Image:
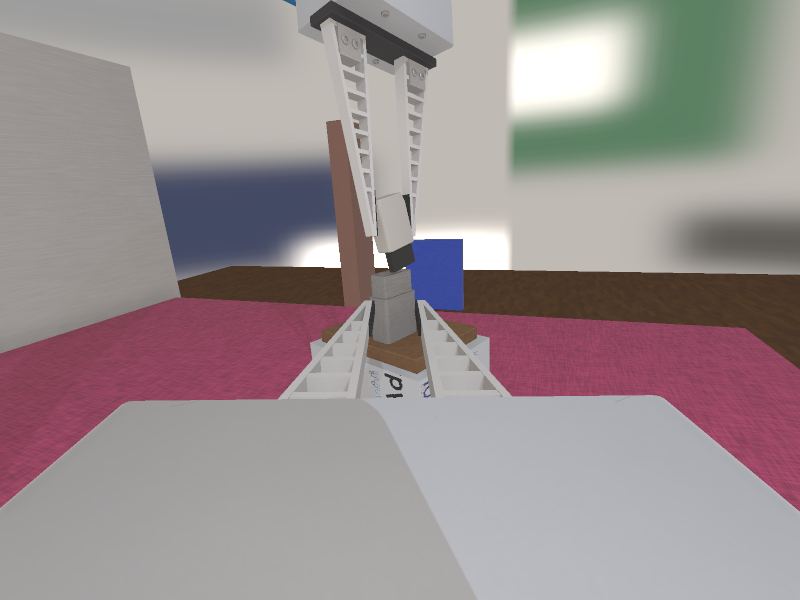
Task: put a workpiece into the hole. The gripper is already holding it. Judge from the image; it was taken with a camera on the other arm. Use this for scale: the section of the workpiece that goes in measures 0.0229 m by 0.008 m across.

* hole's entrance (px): [391, 272]
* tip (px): [401, 266]
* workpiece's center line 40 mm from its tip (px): [387, 211]
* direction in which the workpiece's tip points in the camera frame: [0.23, 0.91, 0.33]
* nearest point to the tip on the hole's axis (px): [390, 266]
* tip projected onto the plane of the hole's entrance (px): [401, 272]

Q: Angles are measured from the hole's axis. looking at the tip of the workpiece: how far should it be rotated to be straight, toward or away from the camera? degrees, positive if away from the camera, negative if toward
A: -3°

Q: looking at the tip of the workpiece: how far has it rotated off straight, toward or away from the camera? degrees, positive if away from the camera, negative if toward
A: +3°

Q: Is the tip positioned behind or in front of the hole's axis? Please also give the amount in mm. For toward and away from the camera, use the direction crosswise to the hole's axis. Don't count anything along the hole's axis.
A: Hard to tell from this view: probably between 12.0 mm in front and 3.0 mm behind. A closer look or another angle would help.

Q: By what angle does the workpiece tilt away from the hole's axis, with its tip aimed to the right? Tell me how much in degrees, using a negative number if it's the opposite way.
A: 10

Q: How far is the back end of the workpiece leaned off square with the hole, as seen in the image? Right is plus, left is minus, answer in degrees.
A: -10°
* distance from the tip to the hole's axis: 7.9 mm
